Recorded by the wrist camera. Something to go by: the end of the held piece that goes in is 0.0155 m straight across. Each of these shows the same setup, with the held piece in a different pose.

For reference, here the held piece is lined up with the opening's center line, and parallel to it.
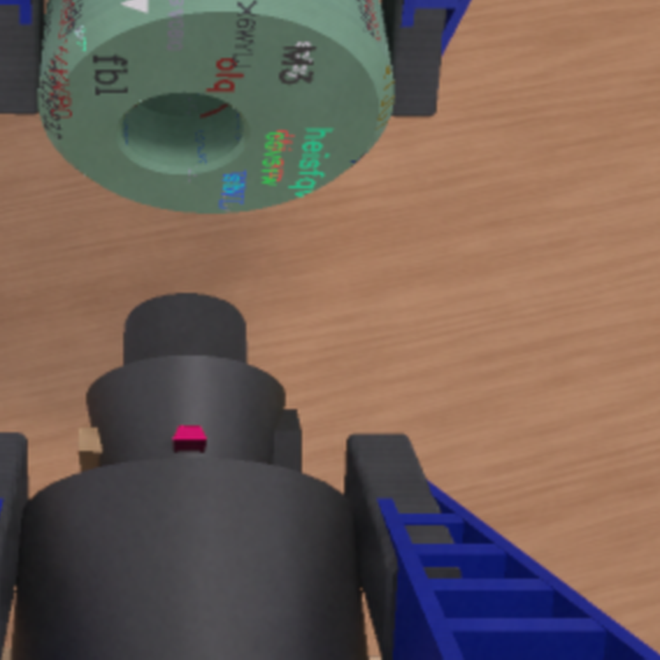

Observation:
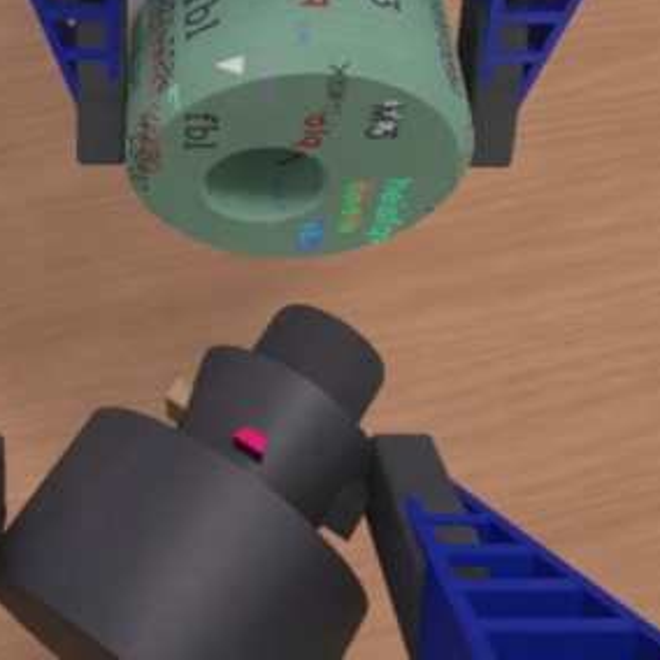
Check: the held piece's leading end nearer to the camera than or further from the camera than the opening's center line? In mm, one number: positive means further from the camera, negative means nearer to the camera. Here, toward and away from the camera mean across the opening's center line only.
-7.8

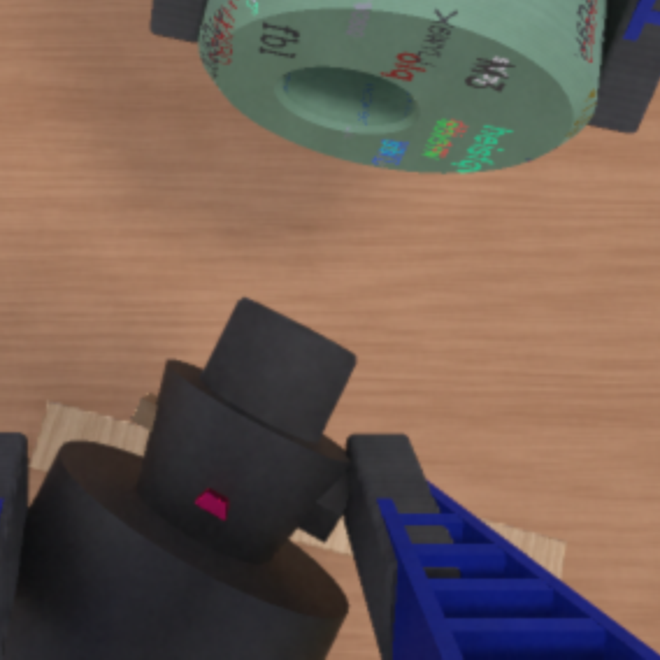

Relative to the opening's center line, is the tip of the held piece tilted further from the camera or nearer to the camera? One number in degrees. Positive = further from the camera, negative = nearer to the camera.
-16

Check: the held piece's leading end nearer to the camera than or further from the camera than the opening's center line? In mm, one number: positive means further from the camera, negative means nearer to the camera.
-4.3
